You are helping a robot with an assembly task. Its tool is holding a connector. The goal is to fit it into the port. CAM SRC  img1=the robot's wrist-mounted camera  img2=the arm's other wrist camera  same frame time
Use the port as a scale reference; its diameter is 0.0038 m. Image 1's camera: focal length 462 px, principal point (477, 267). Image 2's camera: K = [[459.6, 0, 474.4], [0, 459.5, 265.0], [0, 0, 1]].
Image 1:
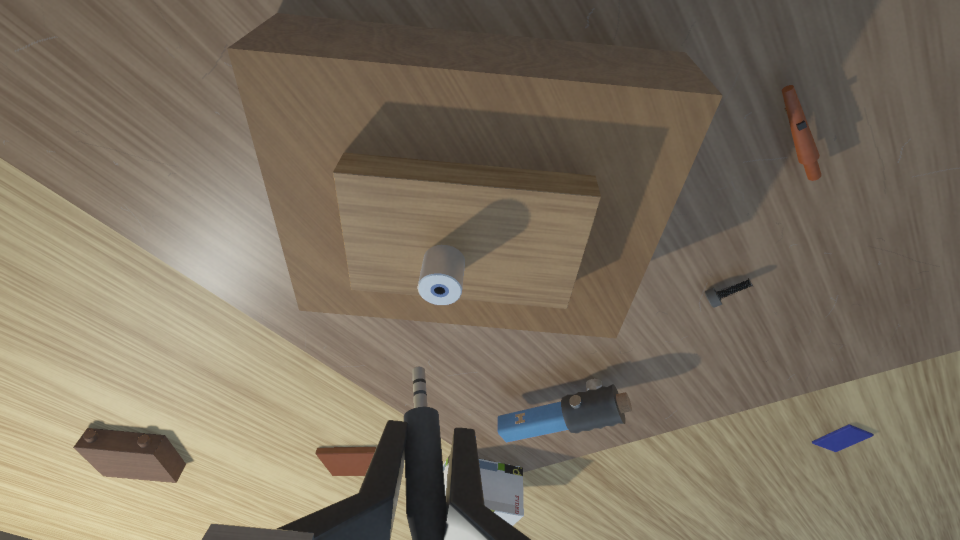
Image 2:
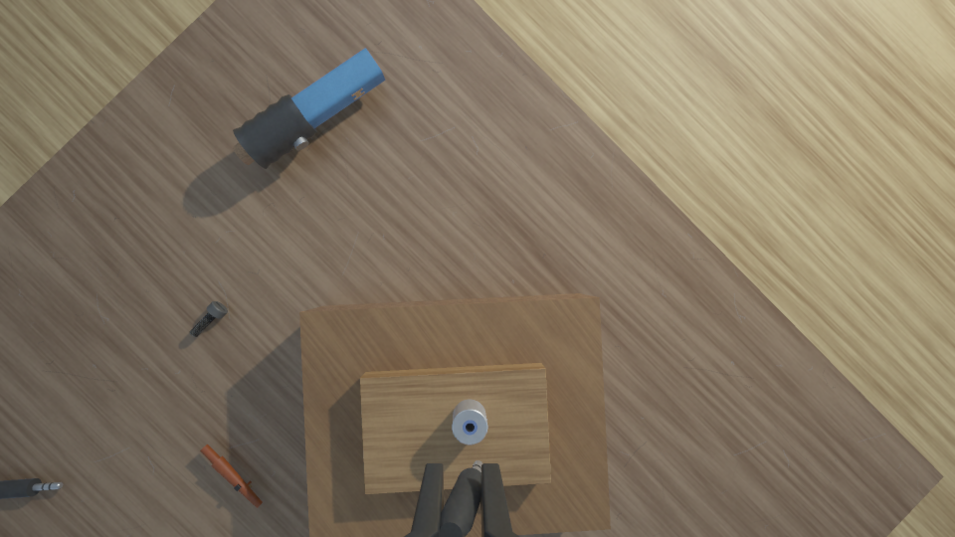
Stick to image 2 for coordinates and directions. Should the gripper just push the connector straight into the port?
Not yet. Swing the connector's rear end 11 deg right and 3 deg farther from the camera, pivoting on its tip. Shift the connector 2.2 mm left and 1.9 mm closer to the camera. Then slide it straight in.
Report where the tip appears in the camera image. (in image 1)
(418, 368)
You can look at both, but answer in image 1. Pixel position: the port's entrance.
(439, 290)
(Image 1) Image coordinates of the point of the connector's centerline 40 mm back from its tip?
(427, 526)
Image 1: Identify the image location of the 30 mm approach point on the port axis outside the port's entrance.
(428, 365)
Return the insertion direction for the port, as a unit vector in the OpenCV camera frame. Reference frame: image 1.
[0.05, -0.67, 0.74]
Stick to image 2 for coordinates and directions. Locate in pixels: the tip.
(478, 465)
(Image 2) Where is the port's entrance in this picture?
(469, 427)
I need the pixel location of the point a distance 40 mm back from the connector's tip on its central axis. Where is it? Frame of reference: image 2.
(454, 525)
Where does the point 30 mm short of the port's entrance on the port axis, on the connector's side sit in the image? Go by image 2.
(471, 456)
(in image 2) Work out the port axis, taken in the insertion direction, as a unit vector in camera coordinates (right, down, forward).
[-0.03, 0.01, 1.00]
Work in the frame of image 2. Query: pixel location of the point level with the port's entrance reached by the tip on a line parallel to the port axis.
(475, 431)
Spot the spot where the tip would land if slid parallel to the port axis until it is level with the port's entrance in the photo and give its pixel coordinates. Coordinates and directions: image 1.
(432, 286)
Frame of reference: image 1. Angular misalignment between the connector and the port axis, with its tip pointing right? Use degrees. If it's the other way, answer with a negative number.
-11
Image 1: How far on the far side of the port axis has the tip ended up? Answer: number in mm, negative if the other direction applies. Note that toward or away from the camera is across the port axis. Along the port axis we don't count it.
-1.6
